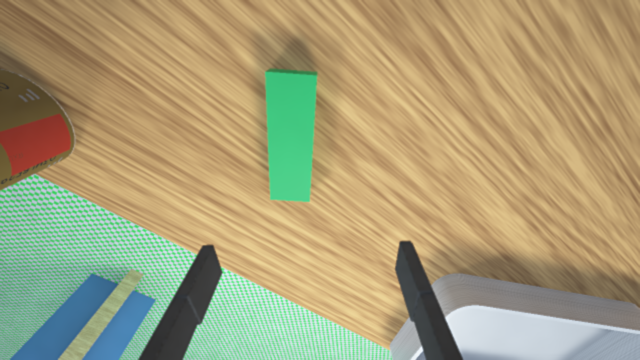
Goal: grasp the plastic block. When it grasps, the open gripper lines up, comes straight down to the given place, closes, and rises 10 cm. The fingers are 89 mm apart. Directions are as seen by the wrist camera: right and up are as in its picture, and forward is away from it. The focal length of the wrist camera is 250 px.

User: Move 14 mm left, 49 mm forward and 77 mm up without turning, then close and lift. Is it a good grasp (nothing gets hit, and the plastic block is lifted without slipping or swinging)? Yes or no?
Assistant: Yes

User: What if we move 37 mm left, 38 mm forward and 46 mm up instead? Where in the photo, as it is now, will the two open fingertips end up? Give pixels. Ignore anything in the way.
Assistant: [186, 169] and [322, 166]

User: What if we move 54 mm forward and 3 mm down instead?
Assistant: [249, 239] and [373, 237]

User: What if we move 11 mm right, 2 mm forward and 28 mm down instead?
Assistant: [242, 312] and [417, 309]

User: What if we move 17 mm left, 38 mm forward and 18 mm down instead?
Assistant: [217, 268] and [353, 265]

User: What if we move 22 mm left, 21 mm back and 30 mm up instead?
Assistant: [146, 203] and [358, 197]

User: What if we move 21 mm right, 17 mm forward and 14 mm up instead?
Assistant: [268, 225] and [425, 221]

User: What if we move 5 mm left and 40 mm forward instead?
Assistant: [235, 239] and [370, 236]
